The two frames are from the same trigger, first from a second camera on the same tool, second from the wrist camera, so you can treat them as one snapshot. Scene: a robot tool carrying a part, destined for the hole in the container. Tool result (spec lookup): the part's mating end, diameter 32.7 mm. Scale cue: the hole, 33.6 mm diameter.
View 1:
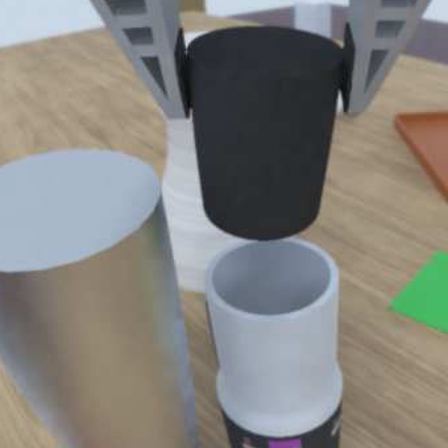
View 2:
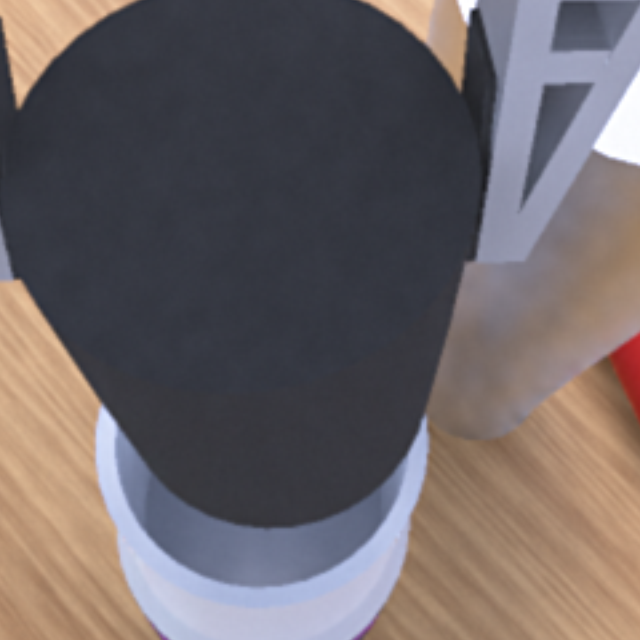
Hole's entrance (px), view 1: (271, 274)
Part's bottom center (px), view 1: (261, 202)
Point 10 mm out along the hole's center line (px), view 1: (269, 246)
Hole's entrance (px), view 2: (263, 437)
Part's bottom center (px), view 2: (276, 378)
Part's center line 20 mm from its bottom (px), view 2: (262, 292)
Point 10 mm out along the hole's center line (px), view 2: (263, 415)
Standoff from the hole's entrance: 24.1 mm
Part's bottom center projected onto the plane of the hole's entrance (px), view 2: (275, 436)
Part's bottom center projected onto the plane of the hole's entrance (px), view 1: (266, 274)

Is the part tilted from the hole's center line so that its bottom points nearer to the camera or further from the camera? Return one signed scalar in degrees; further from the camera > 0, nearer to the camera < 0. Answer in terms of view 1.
5

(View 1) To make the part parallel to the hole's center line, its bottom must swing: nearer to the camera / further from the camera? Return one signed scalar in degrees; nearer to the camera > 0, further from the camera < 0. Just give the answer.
5

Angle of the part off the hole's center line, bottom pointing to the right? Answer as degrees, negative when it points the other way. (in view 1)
-4

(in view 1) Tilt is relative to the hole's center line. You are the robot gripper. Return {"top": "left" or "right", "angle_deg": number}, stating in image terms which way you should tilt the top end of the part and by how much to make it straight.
{"top": "left", "angle_deg": 4}

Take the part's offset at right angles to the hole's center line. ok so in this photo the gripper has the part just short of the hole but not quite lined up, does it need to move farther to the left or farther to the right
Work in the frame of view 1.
farther to the right

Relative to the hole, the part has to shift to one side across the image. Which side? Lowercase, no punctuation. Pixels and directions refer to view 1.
right
